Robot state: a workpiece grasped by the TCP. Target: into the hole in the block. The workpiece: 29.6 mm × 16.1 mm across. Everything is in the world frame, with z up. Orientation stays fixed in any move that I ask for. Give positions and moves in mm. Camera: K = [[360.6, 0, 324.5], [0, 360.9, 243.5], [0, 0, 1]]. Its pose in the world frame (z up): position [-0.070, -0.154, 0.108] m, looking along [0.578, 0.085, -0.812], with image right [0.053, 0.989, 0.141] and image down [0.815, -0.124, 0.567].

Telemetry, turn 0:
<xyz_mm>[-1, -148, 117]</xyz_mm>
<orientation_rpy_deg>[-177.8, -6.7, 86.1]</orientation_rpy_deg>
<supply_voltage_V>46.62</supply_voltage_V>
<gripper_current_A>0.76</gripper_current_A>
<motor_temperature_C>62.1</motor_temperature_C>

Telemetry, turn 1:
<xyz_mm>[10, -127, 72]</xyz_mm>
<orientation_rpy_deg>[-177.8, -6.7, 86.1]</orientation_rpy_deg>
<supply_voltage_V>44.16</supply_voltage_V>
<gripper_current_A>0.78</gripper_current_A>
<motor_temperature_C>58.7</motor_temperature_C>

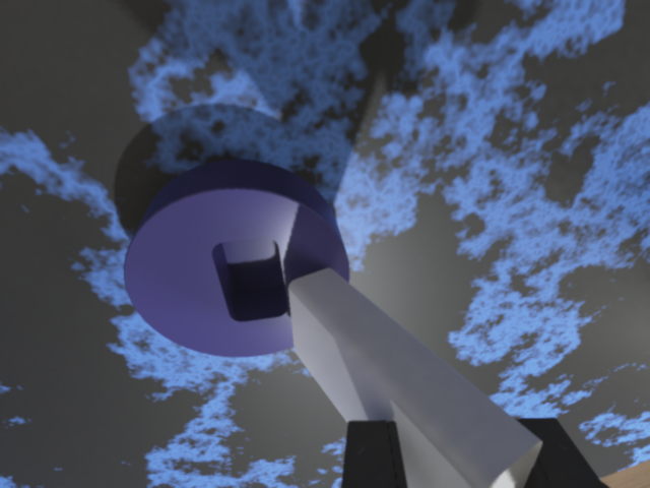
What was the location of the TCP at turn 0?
[-1, -148, 117]

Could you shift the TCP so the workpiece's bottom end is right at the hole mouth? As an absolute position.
[-1, -145, 67]

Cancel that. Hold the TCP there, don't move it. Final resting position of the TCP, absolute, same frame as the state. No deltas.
[10, -127, 72]
